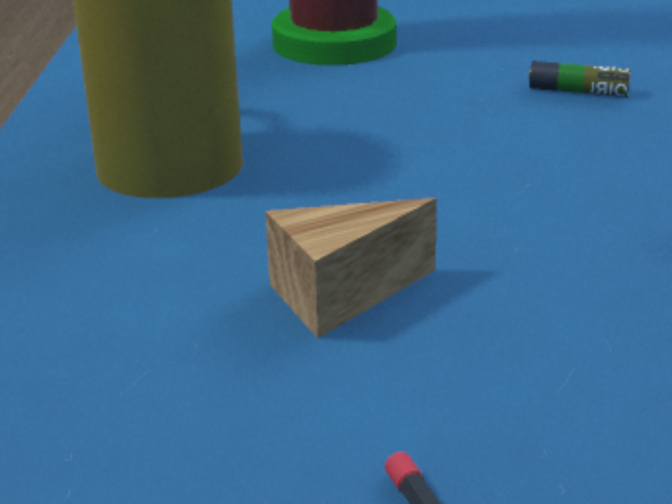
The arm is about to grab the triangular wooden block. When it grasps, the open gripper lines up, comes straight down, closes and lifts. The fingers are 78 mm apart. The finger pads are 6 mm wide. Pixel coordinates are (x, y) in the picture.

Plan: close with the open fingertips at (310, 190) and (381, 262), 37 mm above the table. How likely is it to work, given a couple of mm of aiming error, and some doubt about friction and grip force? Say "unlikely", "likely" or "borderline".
borderline
